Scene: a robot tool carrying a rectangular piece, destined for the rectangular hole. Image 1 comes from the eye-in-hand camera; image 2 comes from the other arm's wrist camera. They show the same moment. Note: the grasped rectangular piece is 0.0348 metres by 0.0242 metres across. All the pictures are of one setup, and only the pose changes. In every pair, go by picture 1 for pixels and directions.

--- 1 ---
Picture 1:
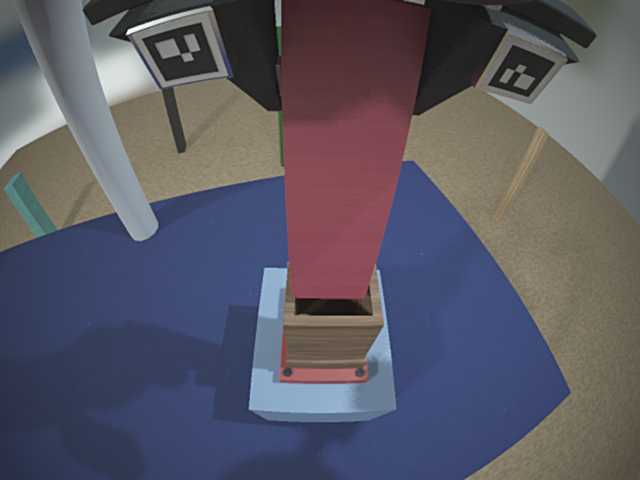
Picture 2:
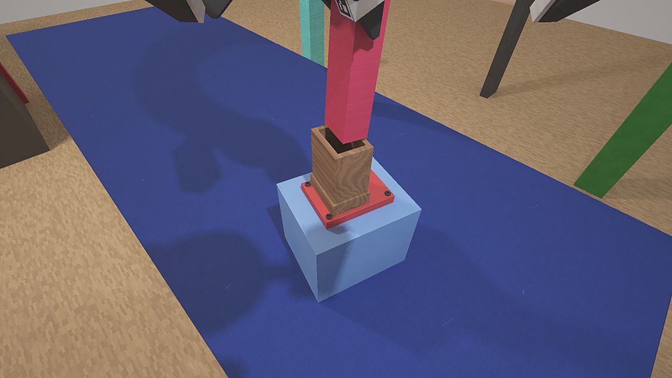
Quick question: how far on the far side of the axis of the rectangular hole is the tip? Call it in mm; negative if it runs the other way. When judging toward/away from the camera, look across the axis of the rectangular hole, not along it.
4.8
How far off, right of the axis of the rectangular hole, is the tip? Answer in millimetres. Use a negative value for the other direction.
-3.5
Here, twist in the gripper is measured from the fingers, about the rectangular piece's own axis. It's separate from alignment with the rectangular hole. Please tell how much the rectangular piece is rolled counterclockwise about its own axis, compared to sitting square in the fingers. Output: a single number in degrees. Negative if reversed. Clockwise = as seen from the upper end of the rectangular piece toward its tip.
0
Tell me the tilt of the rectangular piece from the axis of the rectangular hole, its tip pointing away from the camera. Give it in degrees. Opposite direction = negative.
-3
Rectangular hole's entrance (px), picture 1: [333, 291]

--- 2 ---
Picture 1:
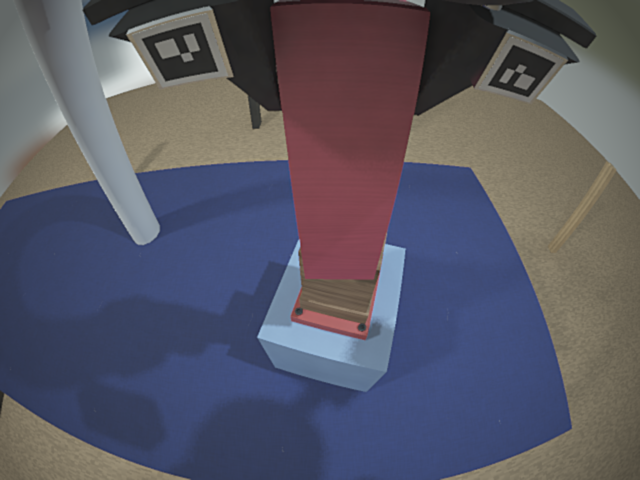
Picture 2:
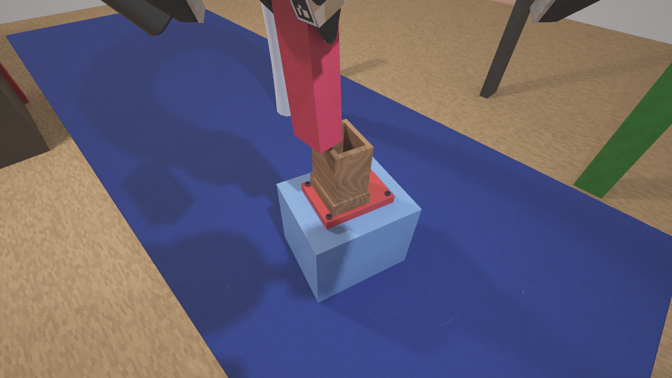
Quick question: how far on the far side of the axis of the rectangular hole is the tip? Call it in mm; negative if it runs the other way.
-23.5
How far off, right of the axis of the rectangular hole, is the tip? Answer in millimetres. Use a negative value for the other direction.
-2.3
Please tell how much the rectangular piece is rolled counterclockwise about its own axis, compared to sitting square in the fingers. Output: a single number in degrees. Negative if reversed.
-2
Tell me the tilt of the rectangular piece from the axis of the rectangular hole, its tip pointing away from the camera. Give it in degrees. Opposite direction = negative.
4
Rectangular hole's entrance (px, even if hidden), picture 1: [345, 236]

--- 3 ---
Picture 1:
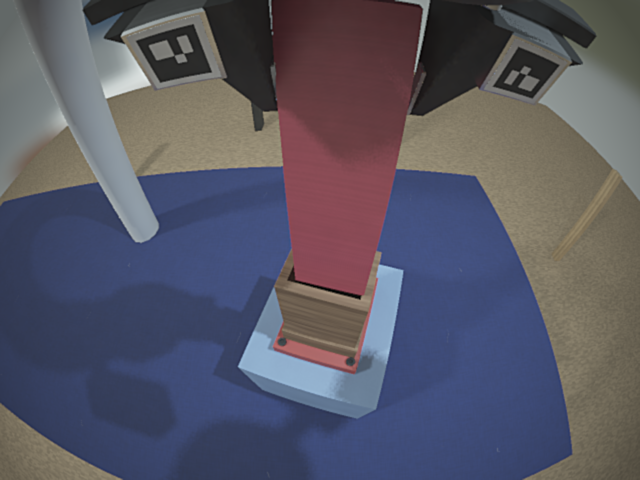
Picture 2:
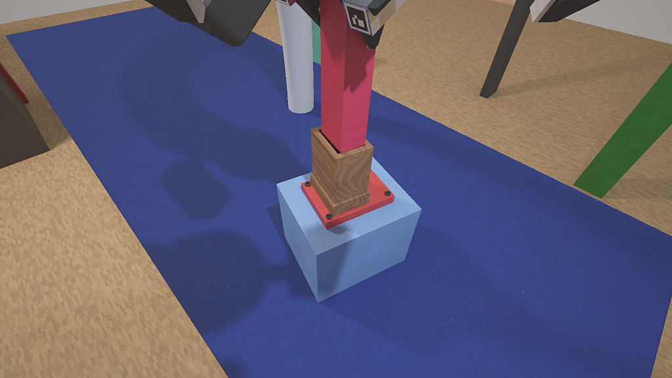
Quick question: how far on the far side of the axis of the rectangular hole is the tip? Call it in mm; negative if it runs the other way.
-0.5
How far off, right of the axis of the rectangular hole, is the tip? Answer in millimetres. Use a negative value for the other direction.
2.3
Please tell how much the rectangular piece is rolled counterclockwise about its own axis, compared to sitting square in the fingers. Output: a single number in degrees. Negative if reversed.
-15
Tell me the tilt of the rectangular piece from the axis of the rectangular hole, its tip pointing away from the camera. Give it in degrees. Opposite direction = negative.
0
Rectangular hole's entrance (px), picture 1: [330, 268]
